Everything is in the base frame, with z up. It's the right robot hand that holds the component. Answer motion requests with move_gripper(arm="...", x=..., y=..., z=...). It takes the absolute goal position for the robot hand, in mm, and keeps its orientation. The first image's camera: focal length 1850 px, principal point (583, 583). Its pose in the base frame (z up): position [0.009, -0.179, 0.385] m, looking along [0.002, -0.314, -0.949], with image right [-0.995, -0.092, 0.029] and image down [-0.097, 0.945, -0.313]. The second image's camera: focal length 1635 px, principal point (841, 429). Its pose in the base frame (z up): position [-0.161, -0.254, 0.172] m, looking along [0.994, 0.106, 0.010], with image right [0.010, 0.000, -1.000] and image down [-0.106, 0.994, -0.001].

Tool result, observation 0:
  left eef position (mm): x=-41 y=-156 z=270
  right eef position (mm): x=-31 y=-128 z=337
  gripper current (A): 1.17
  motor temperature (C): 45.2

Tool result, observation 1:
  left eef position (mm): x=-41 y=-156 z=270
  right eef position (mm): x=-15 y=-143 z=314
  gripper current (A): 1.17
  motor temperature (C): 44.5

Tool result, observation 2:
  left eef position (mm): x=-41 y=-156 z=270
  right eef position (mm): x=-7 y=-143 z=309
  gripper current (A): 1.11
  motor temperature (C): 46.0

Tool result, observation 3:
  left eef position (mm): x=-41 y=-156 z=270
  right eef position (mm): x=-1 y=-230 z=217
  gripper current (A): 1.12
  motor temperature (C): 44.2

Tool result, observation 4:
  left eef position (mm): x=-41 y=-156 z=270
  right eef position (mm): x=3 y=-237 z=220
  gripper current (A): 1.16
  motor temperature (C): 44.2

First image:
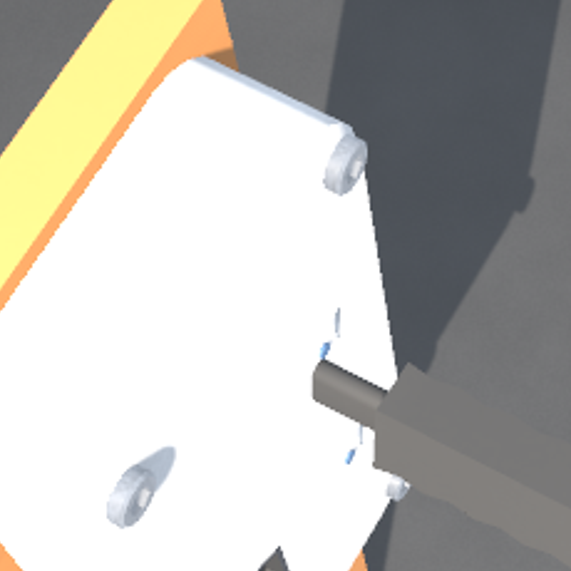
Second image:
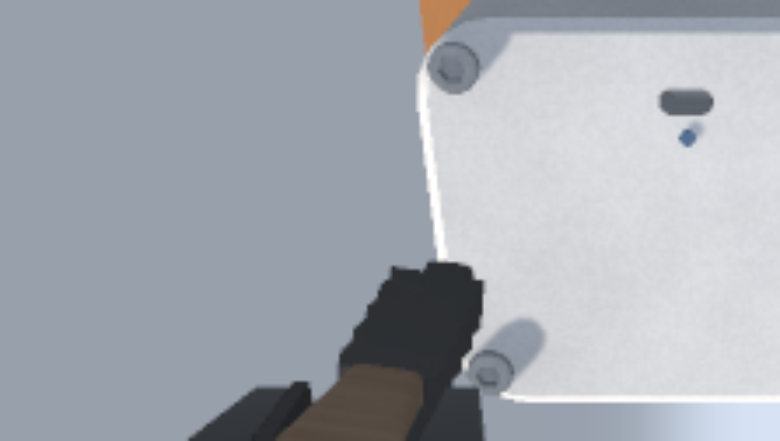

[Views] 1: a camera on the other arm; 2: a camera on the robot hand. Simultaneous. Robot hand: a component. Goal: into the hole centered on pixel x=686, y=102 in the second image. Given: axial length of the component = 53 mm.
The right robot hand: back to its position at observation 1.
move_gripper(arm="right", x=-15, y=-143, z=314)

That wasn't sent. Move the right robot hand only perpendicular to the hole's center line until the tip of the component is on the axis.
move_gripper(arm="right", x=-4, y=-253, z=192)

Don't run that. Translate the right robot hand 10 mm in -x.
move_gripper(arm="right", x=-7, y=-237, z=220)
